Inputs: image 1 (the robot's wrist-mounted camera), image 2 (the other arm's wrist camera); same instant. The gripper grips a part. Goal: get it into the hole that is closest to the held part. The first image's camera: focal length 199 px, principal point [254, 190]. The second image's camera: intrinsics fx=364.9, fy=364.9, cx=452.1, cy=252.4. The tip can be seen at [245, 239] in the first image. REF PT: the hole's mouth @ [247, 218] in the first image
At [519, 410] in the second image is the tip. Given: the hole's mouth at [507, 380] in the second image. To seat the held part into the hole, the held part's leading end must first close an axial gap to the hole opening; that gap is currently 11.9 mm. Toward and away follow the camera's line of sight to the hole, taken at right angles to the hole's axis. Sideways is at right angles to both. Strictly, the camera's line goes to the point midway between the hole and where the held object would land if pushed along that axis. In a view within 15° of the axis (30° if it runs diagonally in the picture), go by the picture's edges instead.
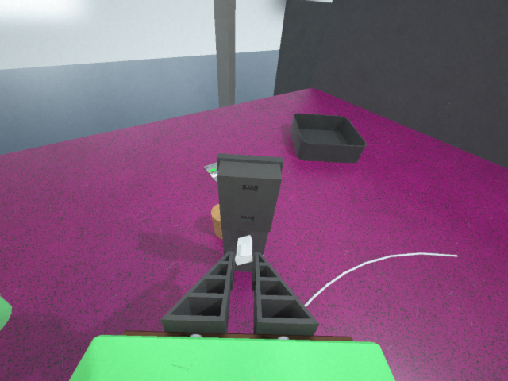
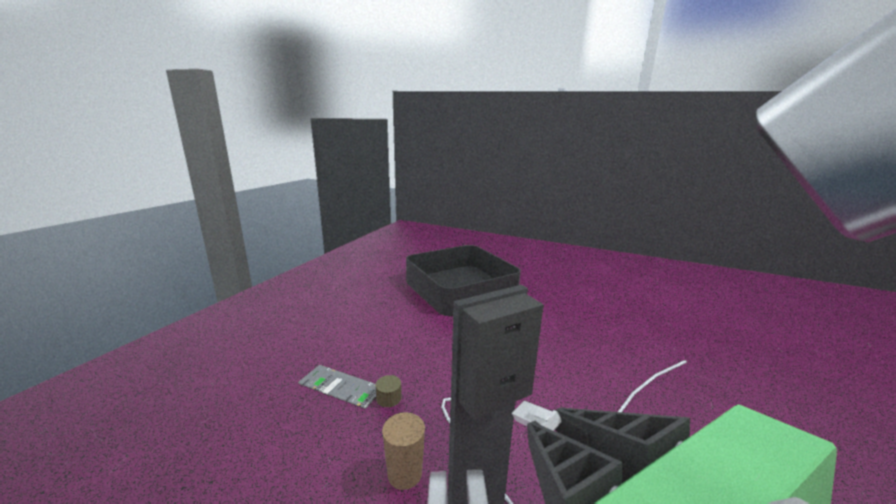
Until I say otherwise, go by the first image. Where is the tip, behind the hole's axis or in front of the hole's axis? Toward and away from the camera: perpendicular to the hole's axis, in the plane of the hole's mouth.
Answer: Behind
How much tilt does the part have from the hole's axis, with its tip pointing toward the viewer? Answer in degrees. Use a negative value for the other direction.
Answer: -26
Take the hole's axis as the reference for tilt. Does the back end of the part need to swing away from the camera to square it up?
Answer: Yes
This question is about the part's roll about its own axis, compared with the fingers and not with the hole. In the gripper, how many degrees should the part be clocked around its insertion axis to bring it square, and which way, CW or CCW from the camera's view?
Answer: 20° CW
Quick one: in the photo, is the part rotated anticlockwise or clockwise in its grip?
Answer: It's rotated anticlockwise in its grip.
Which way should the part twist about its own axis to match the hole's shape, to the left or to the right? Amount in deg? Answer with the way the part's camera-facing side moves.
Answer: Right, 21°
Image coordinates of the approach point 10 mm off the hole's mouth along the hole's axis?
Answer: [247, 229]
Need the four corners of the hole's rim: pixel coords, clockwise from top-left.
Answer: [241, 215], [254, 216], [253, 220], [240, 220]
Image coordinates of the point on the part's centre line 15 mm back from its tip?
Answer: [244, 252]
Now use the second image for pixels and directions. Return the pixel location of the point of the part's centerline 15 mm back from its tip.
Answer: [540, 419]
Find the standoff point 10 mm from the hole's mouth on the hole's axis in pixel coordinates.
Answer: [520, 393]
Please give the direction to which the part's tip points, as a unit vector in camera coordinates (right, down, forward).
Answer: [-0.45, 0.12, 0.89]
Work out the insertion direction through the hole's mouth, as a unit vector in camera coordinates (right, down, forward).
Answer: [-0.49, -0.32, 0.81]
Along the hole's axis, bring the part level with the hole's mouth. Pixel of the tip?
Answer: [505, 395]
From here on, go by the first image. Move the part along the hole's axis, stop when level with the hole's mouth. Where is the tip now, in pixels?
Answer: [245, 225]
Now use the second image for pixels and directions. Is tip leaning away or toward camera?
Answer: away
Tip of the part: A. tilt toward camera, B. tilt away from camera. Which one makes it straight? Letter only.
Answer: A
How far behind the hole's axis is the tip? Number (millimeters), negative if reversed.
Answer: 6.4
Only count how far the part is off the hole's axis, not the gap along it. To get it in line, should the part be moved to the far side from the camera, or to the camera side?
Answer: To the camera side, 6.4 mm.
